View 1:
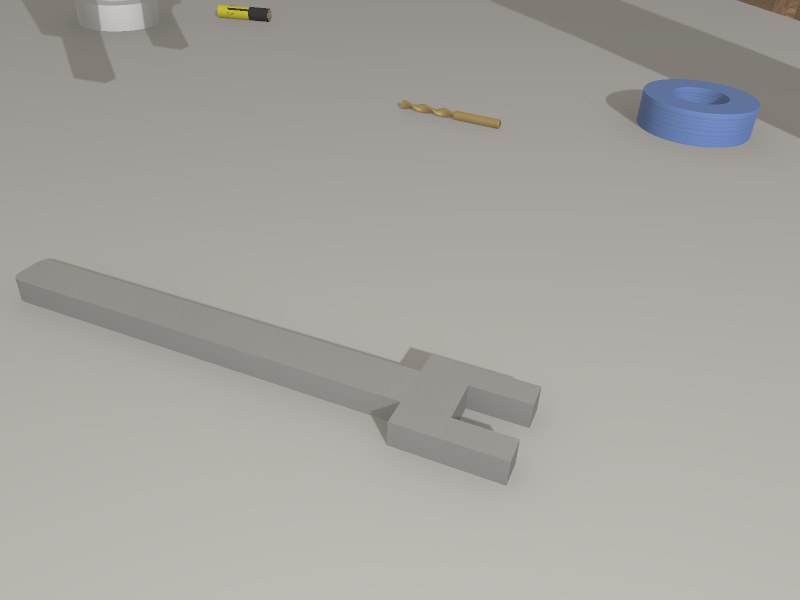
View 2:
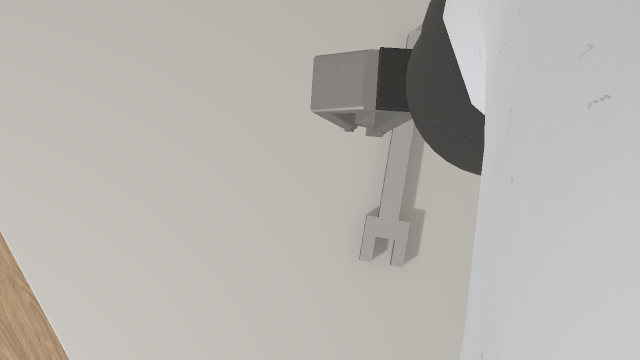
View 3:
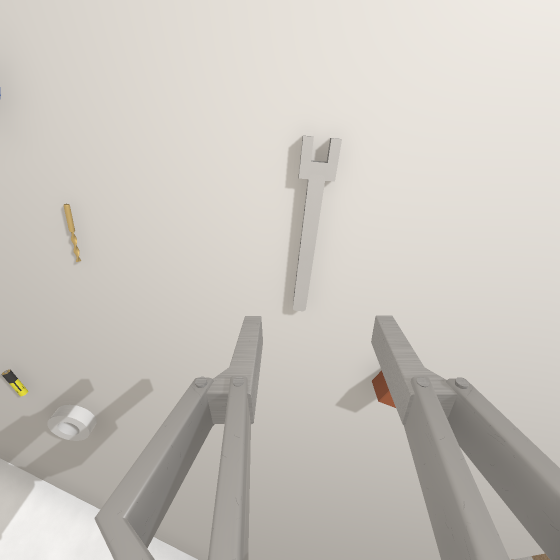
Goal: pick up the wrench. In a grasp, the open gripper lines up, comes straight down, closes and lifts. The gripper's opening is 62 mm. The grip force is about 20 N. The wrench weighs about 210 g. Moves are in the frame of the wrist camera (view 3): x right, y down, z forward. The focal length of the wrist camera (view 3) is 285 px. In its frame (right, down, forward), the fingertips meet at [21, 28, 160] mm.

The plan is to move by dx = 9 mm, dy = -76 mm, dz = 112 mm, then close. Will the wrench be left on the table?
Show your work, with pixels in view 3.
Open fingertips: [278, 229] and [343, 228]
Their height above the table: 17 mm
Way in: clear.
Between the pads: nothing. They close 8 mm short of it.
Answer: Yes.
